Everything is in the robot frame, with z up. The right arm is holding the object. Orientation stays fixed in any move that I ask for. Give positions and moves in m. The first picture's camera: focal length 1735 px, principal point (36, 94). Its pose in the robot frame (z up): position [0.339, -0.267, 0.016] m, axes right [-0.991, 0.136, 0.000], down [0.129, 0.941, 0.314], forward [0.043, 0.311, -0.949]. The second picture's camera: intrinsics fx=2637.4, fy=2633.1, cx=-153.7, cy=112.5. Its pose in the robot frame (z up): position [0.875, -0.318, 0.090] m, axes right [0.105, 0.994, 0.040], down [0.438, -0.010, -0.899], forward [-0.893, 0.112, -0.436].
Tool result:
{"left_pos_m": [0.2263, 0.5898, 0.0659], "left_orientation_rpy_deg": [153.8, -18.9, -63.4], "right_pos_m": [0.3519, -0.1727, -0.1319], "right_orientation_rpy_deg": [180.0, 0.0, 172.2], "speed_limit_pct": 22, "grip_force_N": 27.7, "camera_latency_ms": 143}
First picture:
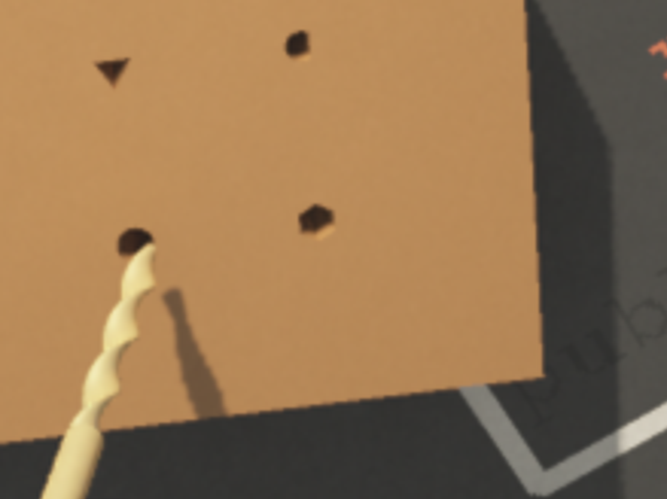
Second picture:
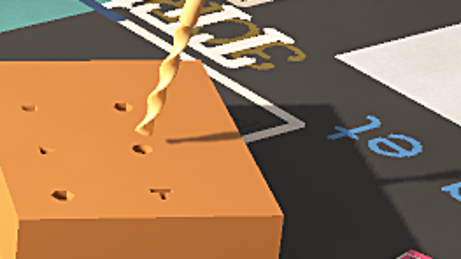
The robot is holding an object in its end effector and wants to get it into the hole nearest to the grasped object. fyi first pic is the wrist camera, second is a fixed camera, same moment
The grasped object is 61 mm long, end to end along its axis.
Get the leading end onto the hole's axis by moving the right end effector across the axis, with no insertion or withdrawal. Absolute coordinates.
[0.3532, -0.1730, -0.1319]
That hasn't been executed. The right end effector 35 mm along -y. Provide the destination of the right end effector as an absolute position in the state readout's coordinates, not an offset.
[0.3519, -0.2077, -0.1319]
